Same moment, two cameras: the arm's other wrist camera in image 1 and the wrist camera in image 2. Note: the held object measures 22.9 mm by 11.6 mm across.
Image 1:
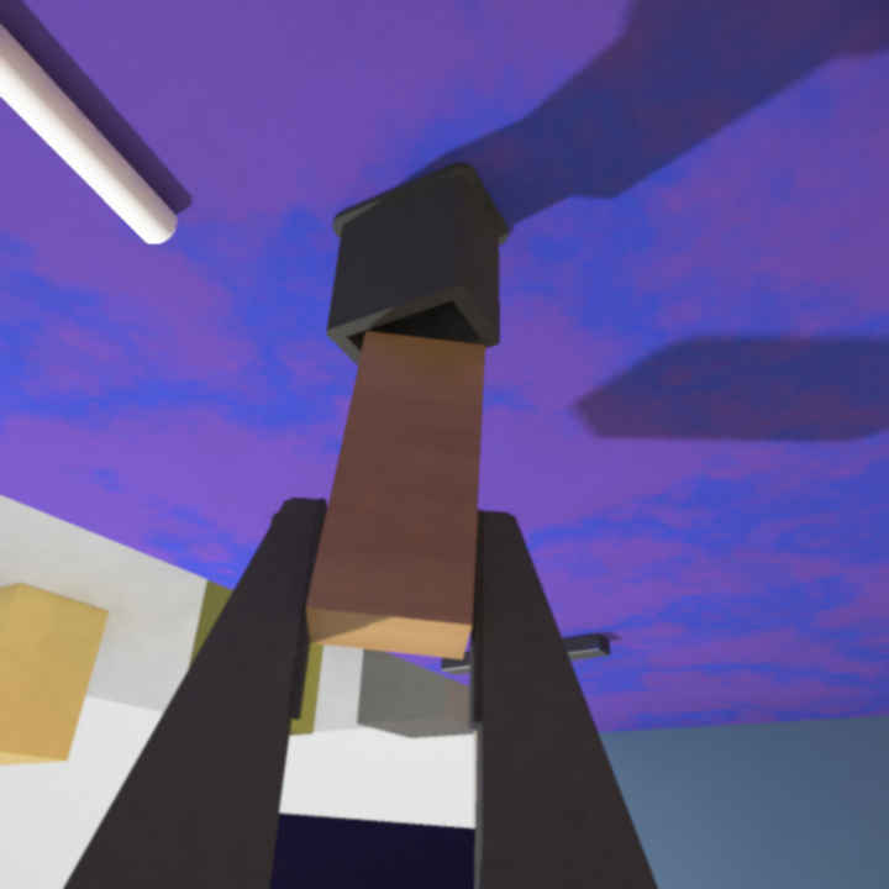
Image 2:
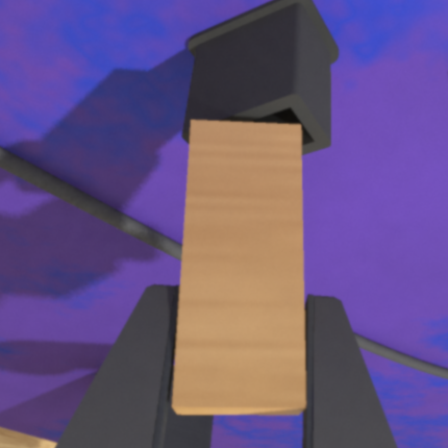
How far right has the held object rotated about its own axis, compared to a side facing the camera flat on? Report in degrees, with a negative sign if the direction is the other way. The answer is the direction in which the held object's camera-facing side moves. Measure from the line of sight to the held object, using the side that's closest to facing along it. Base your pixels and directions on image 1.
-1
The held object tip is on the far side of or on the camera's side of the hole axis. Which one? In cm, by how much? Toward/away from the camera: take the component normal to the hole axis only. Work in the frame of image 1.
Far side, 0.4 cm
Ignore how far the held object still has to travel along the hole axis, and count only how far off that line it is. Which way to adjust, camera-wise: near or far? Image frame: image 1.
Near.
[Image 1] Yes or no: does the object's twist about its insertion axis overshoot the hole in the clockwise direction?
Yes
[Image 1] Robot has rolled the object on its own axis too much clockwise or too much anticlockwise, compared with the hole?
clockwise
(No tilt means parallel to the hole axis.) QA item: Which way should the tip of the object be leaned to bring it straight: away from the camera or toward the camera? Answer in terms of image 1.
The tip should be leaned 9° toward the camera.
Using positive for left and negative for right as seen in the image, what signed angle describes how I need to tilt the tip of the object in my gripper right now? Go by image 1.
3°
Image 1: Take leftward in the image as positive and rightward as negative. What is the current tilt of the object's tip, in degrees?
-3°
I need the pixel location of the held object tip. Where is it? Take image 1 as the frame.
(423, 360)
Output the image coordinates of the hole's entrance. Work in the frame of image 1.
(413, 337)
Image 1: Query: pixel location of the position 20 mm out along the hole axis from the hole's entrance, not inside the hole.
(407, 425)
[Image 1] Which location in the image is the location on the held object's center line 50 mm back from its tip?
(393, 588)
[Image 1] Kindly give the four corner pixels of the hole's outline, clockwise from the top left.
(345, 336), (452, 300), (481, 338), (379, 370)
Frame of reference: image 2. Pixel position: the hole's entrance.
(256, 140)
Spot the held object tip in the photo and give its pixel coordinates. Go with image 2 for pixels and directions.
(245, 137)
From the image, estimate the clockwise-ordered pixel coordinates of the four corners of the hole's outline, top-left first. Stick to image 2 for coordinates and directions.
(198, 139), (290, 107), (315, 141), (227, 169)
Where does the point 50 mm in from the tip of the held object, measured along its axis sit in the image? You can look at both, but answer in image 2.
(240, 370)
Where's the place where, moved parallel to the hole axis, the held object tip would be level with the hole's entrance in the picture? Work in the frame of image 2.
(246, 128)
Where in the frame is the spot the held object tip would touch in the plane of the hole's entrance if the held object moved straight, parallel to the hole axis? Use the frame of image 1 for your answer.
(424, 350)
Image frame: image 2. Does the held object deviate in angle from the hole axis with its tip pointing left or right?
Left
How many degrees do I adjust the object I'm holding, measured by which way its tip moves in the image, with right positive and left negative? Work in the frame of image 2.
3°
